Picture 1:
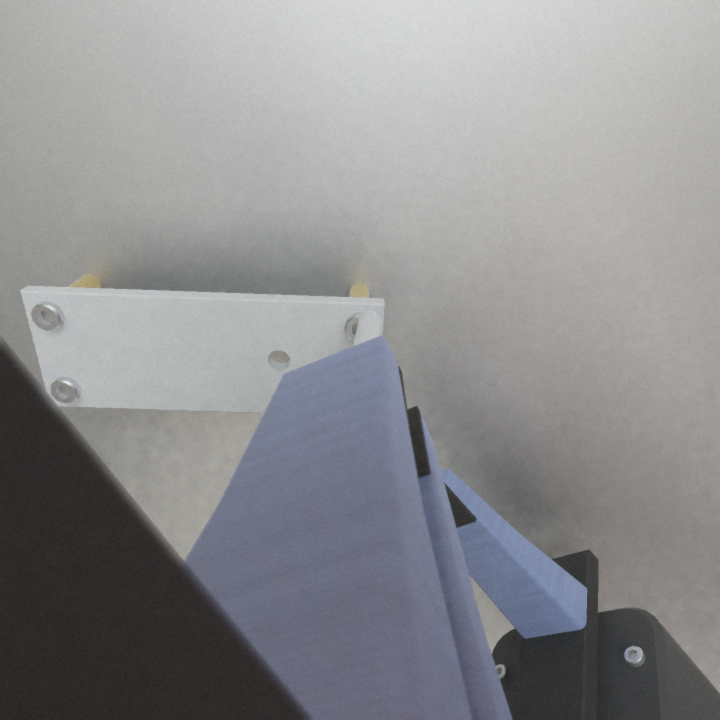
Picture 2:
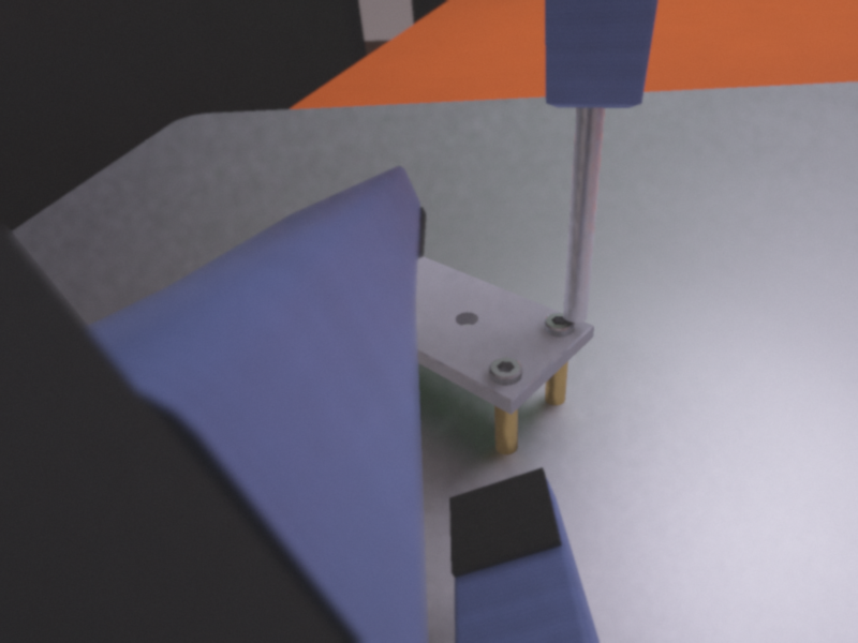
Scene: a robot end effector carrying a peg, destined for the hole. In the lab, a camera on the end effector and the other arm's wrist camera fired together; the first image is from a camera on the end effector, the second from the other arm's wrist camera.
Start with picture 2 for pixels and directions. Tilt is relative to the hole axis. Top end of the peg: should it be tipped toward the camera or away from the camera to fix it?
toward

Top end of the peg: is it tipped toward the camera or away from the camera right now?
away

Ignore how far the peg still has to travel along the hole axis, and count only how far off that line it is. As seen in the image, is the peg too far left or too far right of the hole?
Too far right

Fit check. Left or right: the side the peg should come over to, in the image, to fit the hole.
Left

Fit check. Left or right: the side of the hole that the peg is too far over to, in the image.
Right

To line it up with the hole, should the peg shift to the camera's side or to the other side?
the other side
